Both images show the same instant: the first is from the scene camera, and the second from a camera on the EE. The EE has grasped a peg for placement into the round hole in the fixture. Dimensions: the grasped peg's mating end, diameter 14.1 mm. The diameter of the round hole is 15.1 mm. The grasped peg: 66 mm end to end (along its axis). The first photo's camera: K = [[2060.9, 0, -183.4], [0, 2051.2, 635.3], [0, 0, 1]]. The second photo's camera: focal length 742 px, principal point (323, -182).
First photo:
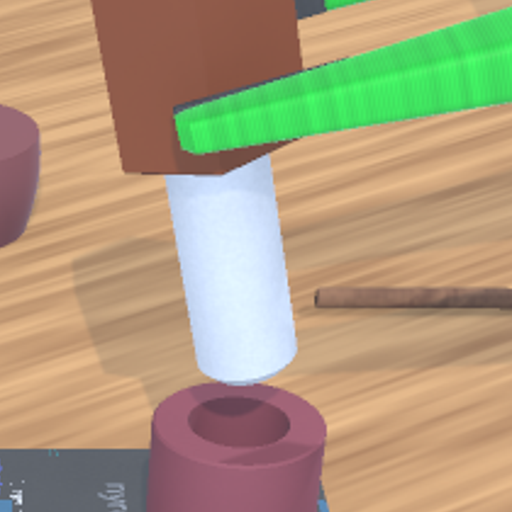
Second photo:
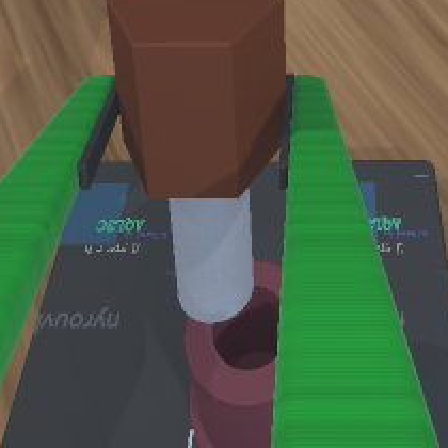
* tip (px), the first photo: (248, 367)
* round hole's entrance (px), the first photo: (238, 421)
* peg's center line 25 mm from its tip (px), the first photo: (224, 210)
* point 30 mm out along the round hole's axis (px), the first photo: (256, 238)
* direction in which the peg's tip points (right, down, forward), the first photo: [0.25, 0.79, 0.56]
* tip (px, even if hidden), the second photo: (216, 294)
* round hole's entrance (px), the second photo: (250, 326)
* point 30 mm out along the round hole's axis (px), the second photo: (241, 245)
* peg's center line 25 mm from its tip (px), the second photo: (209, 192)
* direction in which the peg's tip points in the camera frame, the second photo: [0.00, 0.94, 0.34]
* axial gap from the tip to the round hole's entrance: 13 mm
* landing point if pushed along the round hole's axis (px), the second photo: (221, 325)
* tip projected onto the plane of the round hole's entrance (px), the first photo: (241, 441)
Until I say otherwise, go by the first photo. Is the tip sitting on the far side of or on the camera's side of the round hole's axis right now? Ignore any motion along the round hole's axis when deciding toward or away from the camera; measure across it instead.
camera's side
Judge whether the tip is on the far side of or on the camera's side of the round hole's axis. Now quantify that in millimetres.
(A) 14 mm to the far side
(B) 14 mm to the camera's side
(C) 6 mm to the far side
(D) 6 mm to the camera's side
D
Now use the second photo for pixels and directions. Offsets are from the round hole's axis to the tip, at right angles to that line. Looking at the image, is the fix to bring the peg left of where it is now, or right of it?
The fix is to bring it right.
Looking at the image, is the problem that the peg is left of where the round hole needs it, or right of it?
It's left of it.
